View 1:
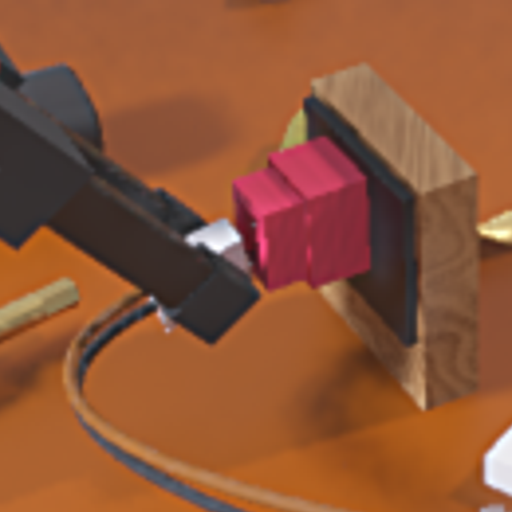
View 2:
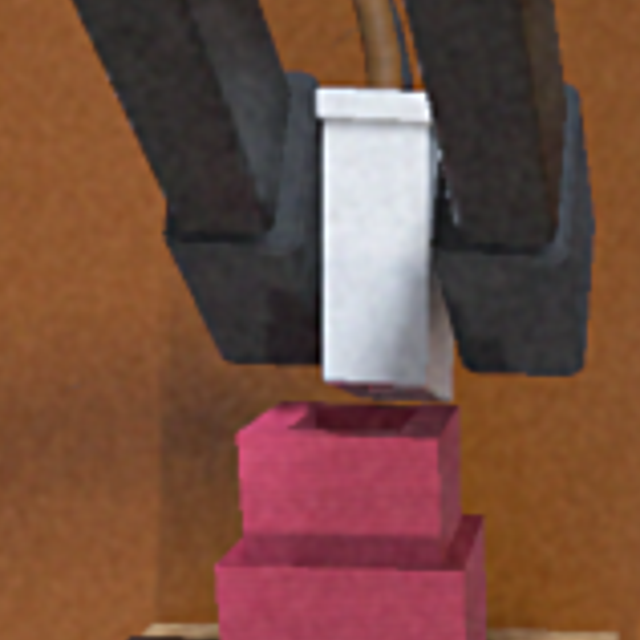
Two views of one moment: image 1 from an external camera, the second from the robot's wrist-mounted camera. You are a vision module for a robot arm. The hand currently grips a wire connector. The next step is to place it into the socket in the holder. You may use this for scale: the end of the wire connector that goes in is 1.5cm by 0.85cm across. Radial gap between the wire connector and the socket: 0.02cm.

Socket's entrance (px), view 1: (250, 236)
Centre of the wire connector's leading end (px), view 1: (240, 250)
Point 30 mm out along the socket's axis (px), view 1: (130, 279)
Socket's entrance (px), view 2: (355, 418)
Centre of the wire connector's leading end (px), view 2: (390, 393)
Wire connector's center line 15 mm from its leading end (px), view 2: (391, 212)
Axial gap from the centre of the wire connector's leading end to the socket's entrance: 1.6 mm
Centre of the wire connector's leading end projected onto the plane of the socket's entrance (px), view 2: (391, 412)
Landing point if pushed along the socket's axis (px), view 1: (246, 247)
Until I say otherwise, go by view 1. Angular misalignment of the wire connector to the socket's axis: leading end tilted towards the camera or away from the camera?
Towards
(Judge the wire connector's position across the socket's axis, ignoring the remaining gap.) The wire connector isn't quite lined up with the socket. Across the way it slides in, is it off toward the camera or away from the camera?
away
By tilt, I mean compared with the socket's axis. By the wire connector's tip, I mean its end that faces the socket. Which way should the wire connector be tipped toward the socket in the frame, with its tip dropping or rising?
dropping
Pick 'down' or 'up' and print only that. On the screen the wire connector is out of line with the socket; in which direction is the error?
down
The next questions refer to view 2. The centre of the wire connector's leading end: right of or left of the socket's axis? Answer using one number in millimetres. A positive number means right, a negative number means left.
3.0
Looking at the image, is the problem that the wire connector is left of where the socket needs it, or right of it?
It's right of it.
